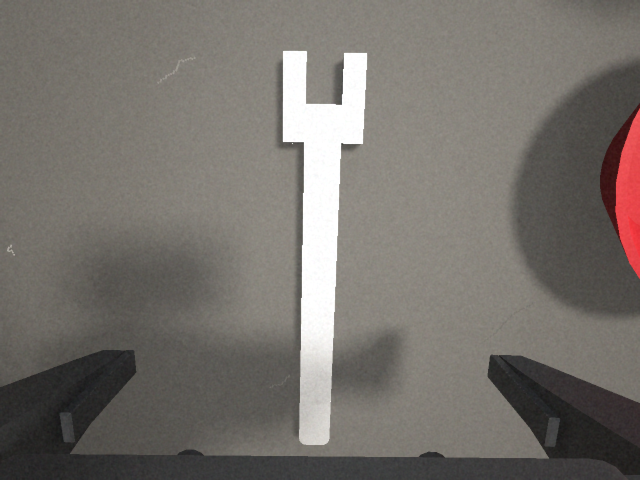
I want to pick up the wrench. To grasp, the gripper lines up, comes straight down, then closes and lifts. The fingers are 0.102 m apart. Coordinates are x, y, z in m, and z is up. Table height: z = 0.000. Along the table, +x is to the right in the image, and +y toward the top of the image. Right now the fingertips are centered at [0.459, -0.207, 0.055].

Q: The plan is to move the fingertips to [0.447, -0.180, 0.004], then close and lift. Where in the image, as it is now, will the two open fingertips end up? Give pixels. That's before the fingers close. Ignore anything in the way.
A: [162, 236] and [407, 240]

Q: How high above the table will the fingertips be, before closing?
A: 0.004 m

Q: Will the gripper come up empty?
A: No.

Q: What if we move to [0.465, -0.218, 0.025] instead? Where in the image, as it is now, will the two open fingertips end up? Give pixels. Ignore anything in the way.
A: [197, 345] and [465, 348]

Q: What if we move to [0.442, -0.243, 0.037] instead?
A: [126, 424] and [409, 427]

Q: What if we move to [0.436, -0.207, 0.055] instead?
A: [58, 361] and [411, 365]

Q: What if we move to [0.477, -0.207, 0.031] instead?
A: [221, 324] and [505, 328]

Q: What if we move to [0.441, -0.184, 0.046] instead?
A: [82, 277] and [423, 282]

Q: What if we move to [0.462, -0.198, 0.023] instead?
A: [187, 293] and [459, 297]

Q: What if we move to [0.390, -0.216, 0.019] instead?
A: [10, 333] and [270, 337]
